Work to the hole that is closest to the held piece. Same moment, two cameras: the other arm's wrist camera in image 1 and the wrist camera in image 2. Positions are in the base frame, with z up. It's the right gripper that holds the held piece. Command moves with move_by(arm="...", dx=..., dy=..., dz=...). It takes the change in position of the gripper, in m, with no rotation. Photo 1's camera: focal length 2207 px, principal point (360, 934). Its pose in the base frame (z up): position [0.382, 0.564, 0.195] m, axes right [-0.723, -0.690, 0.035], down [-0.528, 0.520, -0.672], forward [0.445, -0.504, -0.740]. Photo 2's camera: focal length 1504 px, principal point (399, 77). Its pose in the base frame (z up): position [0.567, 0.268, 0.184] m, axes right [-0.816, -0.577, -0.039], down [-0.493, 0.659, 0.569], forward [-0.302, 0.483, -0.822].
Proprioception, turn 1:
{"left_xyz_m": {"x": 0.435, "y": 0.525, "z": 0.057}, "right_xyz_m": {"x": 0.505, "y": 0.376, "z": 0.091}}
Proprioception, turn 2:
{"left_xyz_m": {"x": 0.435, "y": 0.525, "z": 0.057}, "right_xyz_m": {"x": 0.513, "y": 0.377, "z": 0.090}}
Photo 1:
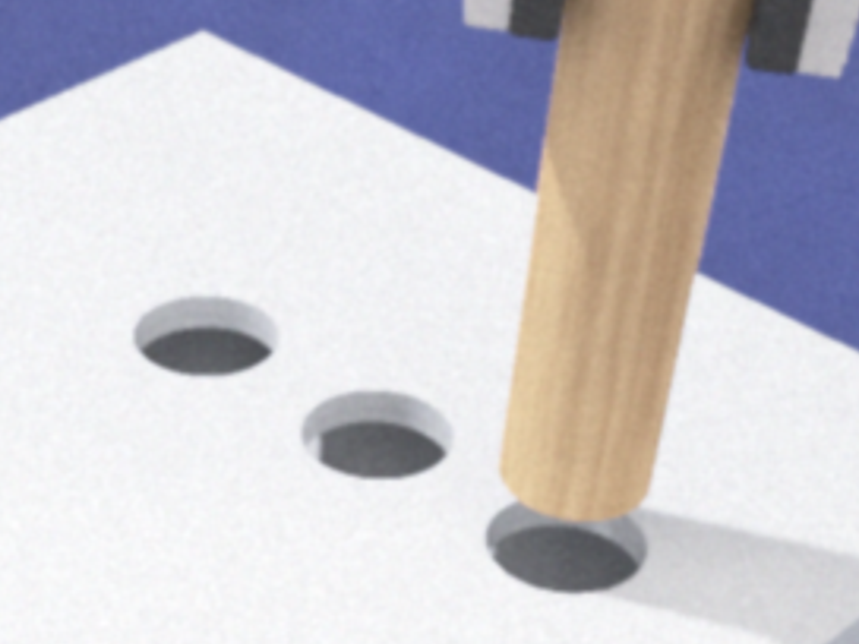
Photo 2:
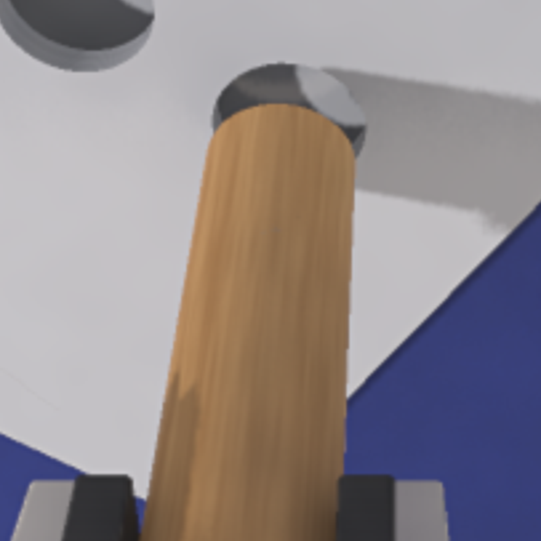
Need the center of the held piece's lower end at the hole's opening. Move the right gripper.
move_by(arm="right", dx=-0.001, dy=0.001, dz=-0.010)
